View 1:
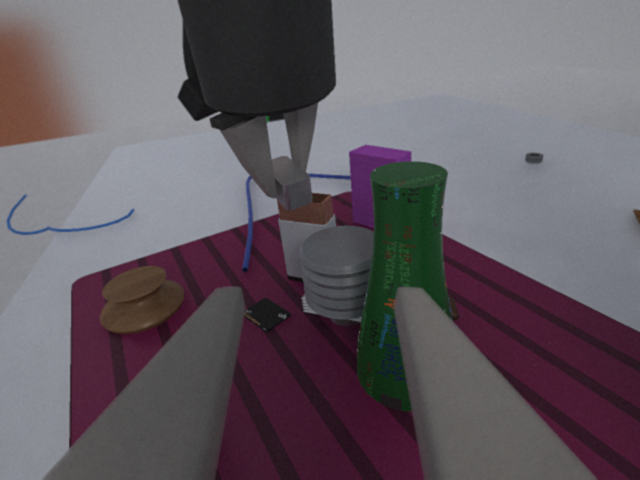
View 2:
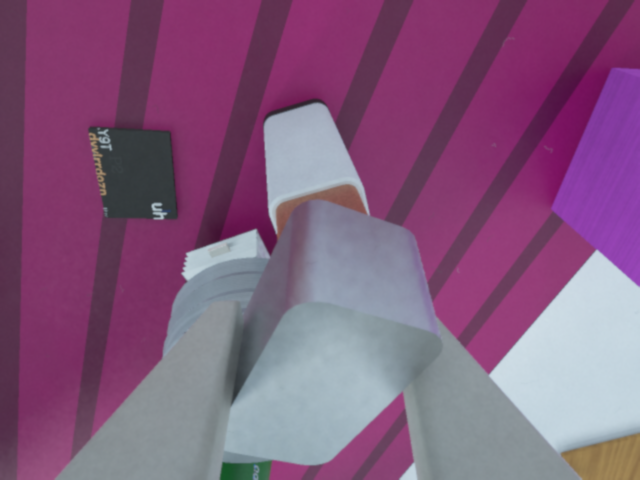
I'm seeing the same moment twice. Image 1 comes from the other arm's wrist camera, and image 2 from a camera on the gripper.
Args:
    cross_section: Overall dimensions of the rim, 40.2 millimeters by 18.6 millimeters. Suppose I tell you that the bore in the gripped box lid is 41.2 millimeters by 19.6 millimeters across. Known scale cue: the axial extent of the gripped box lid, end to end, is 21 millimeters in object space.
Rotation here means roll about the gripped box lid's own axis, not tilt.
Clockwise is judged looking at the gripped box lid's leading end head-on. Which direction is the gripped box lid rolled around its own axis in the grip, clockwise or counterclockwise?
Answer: Counterclockwise

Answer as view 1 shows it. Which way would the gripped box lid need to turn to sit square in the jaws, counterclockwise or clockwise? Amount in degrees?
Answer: Counterclockwise, 22.8 degrees

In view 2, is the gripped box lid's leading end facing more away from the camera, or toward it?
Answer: Away

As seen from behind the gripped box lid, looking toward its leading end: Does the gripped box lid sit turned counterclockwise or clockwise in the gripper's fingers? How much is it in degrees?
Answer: Clockwise, 22.8 degrees
